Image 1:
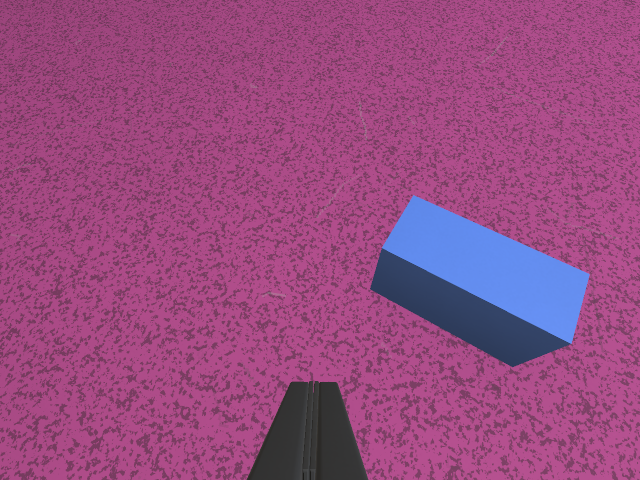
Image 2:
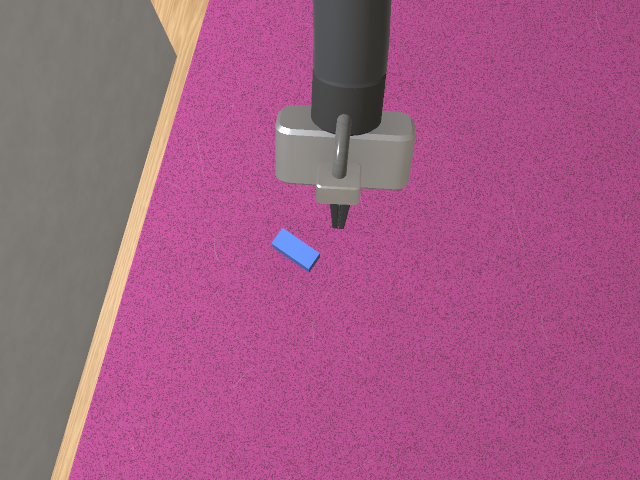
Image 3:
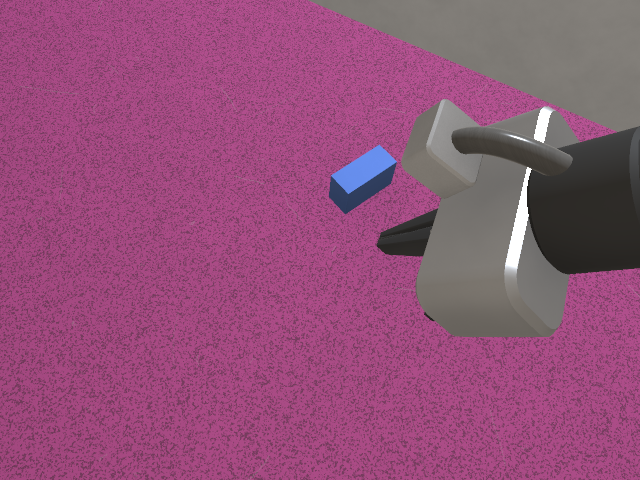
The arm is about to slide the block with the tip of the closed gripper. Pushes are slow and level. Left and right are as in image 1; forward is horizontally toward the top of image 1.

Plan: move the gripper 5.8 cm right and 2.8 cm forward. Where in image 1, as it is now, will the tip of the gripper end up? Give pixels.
(501, 299)

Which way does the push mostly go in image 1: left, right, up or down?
right

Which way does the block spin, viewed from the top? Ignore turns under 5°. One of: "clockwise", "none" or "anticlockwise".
anticlockwise
